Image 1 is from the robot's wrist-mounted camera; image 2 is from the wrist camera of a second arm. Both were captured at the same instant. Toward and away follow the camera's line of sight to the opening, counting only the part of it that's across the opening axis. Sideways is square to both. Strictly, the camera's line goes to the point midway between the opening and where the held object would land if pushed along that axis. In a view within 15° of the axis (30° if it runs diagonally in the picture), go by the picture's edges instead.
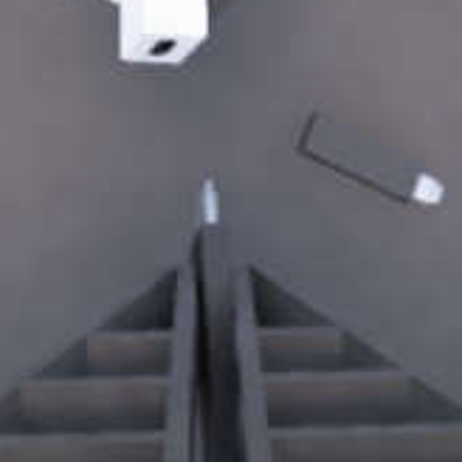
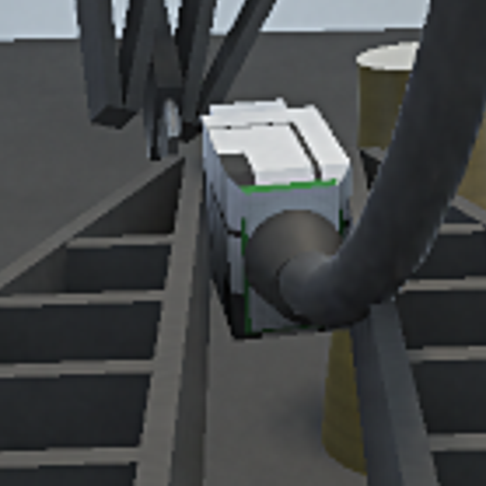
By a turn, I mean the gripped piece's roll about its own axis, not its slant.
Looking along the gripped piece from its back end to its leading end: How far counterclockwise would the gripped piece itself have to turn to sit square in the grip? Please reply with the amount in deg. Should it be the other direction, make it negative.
10
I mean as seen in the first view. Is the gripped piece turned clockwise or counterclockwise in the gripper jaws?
clockwise
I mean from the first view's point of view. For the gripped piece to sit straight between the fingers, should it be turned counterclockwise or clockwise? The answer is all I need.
counterclockwise
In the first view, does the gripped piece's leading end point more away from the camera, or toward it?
away
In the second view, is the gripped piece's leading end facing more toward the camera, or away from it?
toward
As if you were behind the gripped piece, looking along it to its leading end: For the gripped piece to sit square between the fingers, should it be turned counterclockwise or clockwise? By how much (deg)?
counterclockwise, 10°
